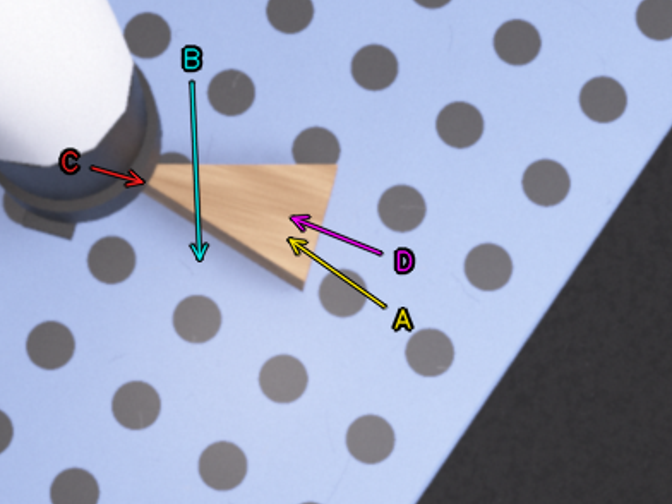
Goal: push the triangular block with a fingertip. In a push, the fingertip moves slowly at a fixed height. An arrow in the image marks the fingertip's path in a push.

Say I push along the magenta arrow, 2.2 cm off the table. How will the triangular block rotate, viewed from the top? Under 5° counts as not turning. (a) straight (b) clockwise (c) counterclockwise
a
